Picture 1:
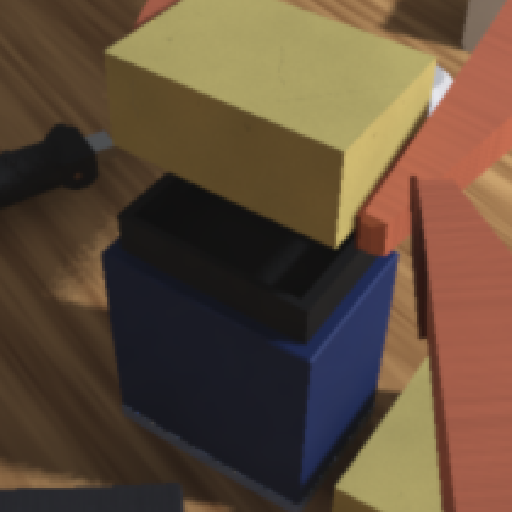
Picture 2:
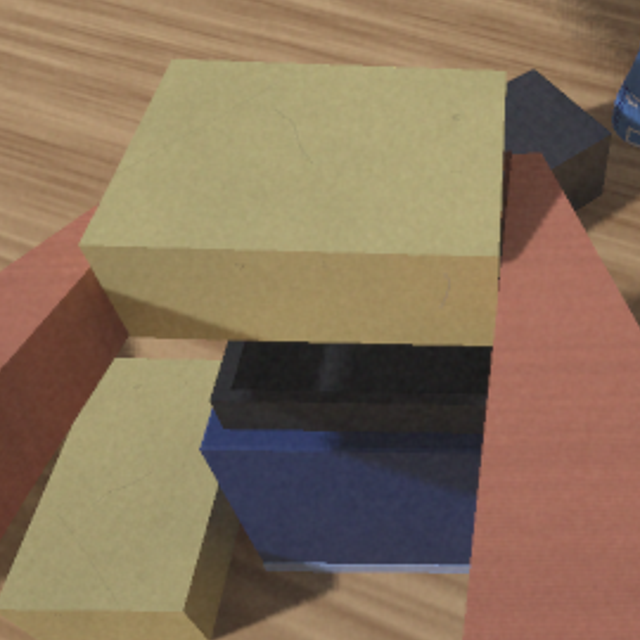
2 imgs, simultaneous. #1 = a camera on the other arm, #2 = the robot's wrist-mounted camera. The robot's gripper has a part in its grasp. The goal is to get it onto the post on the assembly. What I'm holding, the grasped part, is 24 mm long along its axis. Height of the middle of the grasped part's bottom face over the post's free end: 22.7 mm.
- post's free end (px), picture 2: [374, 316]
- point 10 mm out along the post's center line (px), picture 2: [369, 286]

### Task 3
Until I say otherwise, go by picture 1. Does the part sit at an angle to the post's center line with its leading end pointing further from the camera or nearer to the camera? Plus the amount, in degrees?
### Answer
0 degrees
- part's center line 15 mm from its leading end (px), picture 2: [325, 184]

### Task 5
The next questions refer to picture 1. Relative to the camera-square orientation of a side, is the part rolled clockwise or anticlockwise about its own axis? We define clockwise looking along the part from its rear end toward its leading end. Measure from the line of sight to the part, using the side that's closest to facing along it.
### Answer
clockwise
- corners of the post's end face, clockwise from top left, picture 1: [117, 214], [204, 140], [385, 220], [308, 311]

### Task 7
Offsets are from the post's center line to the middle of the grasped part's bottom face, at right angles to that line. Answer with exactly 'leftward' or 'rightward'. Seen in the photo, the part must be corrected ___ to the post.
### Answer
leftward

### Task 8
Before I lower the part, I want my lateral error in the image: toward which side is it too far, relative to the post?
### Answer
The right.
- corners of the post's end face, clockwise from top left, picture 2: [258, 240], [513, 246], [509, 406], [209, 400]
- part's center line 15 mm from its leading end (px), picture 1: [270, 89]

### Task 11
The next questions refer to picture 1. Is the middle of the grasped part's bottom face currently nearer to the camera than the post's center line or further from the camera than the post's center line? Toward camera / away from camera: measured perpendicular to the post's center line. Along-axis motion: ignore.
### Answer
nearer

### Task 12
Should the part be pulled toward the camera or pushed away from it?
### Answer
pushed

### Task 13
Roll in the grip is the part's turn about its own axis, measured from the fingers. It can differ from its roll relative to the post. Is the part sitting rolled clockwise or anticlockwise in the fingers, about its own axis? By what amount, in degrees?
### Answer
0 degrees
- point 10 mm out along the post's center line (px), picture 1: [251, 185]
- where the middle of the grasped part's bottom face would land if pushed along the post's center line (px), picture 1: [265, 225]
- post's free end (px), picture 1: [251, 218]

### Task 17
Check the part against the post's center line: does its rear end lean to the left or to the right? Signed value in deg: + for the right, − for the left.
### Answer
0
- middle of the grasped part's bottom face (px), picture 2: [337, 242]
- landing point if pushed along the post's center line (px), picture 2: [352, 315]
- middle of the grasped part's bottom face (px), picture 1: [268, 147]

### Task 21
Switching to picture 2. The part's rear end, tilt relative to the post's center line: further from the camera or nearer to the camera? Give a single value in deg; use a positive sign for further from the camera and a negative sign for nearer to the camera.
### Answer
0

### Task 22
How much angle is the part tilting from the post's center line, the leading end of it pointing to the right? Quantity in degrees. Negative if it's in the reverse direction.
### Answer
0
